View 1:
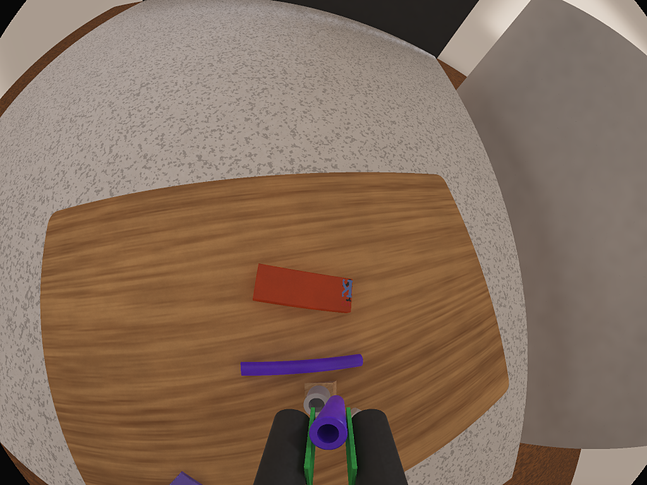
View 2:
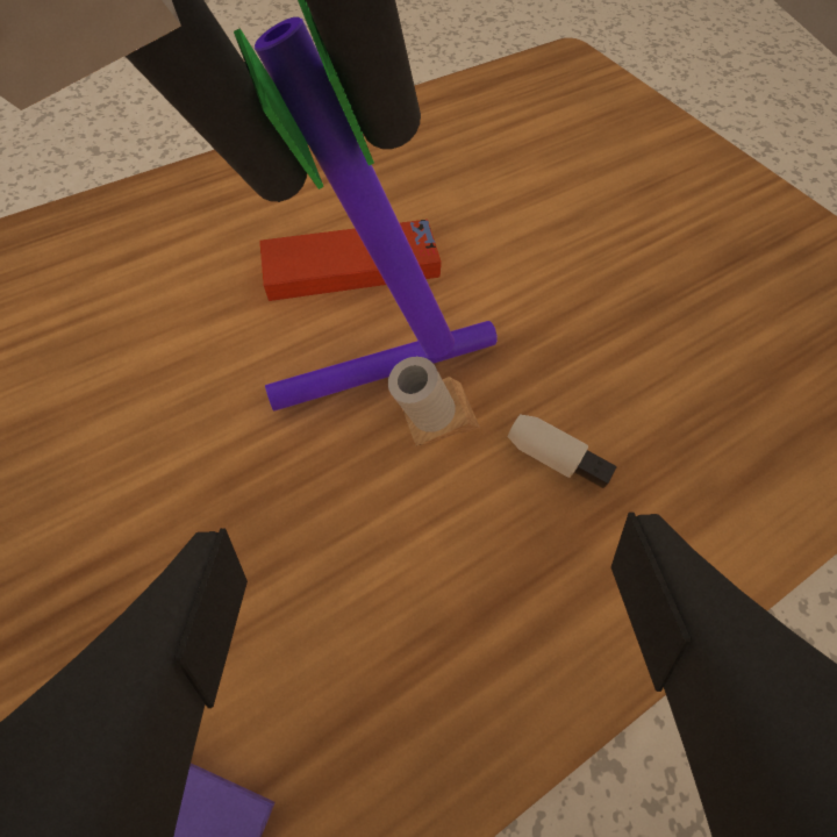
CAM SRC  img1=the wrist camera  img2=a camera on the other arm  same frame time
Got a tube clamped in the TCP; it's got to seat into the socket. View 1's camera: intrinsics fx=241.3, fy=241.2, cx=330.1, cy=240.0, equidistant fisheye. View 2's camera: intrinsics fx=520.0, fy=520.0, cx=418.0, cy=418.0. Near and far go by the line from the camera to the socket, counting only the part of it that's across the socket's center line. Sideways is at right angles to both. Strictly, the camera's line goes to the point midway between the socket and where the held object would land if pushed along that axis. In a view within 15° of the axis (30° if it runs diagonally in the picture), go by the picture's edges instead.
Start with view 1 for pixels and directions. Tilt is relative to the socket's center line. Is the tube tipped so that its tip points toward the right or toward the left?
Its tip points toward the right.
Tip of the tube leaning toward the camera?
No
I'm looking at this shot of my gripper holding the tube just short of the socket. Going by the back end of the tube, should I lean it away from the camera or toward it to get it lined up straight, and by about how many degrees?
Away from the camera, 10°
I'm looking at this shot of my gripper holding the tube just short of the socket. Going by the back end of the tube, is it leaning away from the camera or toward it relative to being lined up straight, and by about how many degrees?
Toward the camera, 10°
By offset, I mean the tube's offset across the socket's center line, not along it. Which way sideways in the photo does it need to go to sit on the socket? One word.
left
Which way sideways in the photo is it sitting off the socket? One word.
right
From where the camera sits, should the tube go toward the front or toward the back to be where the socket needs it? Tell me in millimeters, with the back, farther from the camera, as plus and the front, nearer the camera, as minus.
+5.3 mm
